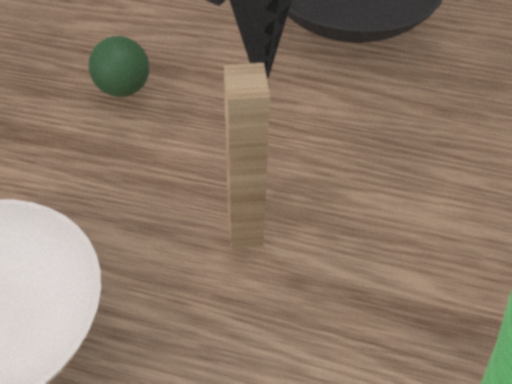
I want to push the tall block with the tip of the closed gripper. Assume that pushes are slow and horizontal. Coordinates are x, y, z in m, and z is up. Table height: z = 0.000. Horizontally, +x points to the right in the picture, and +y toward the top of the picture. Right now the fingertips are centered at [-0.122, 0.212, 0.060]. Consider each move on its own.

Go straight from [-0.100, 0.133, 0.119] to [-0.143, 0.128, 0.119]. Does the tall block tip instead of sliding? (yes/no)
yes

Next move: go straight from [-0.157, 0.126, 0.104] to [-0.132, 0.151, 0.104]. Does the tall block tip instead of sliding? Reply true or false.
true

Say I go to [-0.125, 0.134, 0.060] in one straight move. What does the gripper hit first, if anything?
The tall block
